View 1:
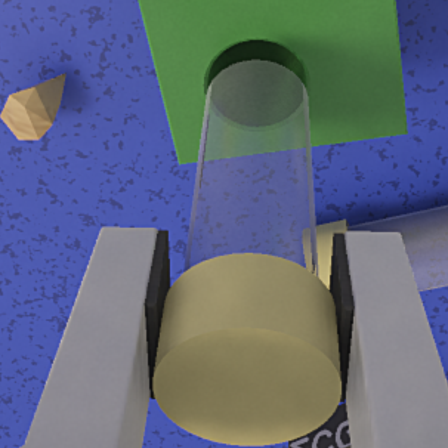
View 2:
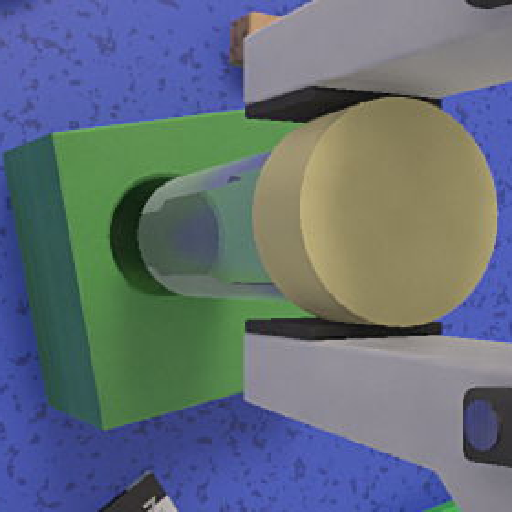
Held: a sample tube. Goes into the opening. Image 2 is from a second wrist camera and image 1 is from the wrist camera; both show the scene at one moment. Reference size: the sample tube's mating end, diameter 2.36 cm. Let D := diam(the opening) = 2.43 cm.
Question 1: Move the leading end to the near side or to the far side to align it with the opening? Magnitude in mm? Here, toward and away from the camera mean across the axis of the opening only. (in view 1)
1.6 mm to the far side
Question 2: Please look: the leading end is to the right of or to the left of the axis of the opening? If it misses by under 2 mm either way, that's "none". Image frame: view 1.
none
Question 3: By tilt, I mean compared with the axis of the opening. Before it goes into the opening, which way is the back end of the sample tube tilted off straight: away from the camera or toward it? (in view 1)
The back end is tilted 5° away from the camera.
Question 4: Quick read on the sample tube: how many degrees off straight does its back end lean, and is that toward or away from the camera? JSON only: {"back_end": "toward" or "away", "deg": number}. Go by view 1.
{"back_end": "away", "deg": 5}
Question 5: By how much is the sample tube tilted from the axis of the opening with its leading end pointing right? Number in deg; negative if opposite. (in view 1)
1
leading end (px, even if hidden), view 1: [257, 100]
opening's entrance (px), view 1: [257, 86]
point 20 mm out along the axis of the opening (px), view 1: [256, 130]
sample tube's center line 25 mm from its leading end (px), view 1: [254, 171]
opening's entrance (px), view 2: [167, 236]
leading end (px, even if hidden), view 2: [195, 236]
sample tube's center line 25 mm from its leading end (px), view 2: [245, 230]
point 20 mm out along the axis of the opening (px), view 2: [210, 234]
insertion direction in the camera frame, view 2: [-0.47, 0.00, 0.88]
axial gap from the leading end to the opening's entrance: 9.7 mm
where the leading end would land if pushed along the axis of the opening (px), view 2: [174, 237]
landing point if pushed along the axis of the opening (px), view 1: [257, 80]
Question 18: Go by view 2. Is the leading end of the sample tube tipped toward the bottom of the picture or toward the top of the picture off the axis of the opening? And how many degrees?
1° down
